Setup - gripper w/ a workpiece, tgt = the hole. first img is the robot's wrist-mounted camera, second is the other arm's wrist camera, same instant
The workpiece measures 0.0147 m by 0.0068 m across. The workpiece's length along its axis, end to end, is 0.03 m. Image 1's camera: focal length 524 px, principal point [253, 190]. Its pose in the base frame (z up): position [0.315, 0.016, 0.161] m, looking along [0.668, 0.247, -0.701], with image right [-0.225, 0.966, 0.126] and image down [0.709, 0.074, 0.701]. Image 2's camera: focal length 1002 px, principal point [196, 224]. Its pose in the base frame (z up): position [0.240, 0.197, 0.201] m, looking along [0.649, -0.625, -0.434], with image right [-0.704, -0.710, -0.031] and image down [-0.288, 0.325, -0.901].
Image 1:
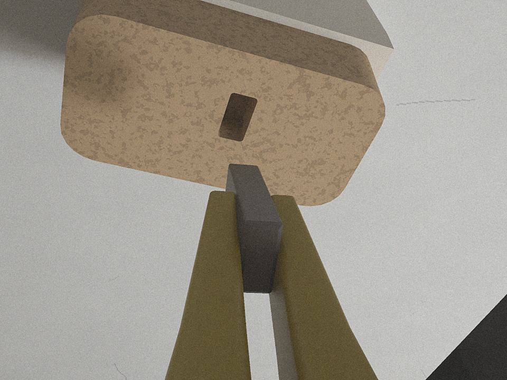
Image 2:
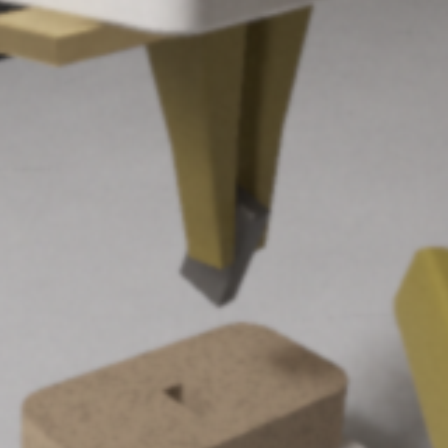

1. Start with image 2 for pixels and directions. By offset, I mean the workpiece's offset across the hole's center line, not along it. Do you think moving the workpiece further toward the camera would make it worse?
Yes
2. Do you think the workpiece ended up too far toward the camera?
Yes
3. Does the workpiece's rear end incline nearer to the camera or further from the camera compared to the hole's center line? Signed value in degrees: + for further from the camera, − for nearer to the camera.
-16.8
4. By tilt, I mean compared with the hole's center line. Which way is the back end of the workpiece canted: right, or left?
It's canted right.
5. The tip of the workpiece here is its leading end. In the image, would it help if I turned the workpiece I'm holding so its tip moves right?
Yes
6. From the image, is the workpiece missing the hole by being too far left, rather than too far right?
No
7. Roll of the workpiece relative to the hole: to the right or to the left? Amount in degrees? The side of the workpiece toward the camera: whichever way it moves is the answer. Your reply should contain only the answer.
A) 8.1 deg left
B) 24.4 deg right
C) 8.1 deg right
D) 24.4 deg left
C
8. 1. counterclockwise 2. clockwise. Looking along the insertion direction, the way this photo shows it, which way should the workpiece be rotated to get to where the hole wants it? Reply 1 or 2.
2
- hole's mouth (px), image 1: [237, 118]
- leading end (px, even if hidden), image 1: [239, 193]
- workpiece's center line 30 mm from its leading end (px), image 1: [259, 259]
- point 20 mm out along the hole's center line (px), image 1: [236, 164]
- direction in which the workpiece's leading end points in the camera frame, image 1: [-0.14, -0.39, 0.91]
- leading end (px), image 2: [205, 288]
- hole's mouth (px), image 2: [190, 399]
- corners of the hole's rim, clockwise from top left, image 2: [161, 390], [183, 382], [220, 407], [198, 416]
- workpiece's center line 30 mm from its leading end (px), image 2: [241, 196]
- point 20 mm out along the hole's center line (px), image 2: [195, 332]
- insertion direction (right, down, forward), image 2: [-0.06, 0.93, 0.36]
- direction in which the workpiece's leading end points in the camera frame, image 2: [-0.27, 0.75, 0.60]
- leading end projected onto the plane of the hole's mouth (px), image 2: [198, 404]
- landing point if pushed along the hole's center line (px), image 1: [240, 109]
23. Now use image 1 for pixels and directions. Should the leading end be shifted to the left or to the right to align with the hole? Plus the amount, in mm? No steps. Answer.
left, 0.8 mm
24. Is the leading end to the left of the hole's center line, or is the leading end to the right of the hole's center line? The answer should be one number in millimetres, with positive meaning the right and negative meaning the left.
0.8
